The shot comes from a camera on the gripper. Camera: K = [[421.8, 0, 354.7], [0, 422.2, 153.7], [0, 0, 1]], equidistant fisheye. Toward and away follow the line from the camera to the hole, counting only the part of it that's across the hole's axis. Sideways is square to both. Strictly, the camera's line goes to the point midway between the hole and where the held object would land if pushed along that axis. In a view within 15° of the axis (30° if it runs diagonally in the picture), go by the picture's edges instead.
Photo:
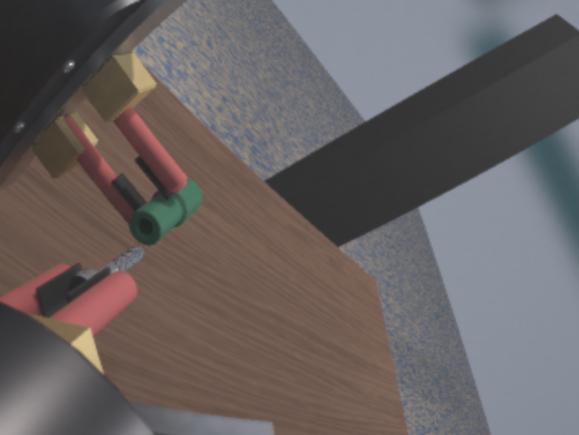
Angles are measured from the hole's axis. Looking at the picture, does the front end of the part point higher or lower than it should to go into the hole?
lower
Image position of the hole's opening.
(144, 228)
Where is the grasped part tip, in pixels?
(137, 252)
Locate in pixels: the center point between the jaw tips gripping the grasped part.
(96, 279)
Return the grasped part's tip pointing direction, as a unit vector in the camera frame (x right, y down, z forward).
[0.02, -0.12, 0.99]
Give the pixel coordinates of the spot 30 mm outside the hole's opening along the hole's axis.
(101, 265)
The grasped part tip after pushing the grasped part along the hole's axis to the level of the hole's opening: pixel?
(151, 239)
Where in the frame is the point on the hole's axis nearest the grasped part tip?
(130, 240)
